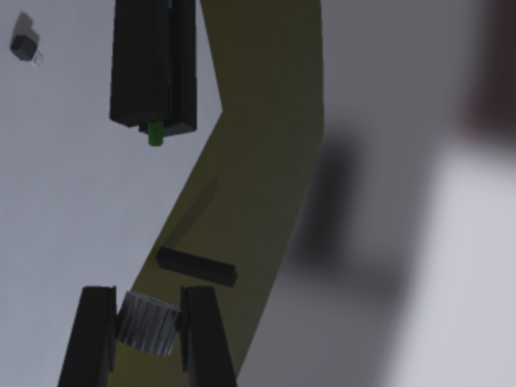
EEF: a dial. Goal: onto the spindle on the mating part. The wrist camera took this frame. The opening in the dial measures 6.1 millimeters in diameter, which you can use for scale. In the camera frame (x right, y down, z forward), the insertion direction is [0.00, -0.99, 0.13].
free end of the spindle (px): x=155, y=145
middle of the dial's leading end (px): x=156, y=301
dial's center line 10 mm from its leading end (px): x=146, y=327
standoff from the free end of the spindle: 58 mm
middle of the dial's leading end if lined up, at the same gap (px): x=156, y=301
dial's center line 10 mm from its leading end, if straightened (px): x=156, y=328
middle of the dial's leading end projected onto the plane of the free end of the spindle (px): x=155, y=144
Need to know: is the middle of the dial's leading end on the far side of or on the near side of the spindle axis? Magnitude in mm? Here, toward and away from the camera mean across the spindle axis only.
2 mm to the near side
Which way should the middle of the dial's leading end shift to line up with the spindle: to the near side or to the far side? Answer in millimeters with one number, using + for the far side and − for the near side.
2
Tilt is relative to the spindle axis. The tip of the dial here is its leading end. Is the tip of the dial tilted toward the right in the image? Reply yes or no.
yes
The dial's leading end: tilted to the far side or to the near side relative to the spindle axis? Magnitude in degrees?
2° to the near side
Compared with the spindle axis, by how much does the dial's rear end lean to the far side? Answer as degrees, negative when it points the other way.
2
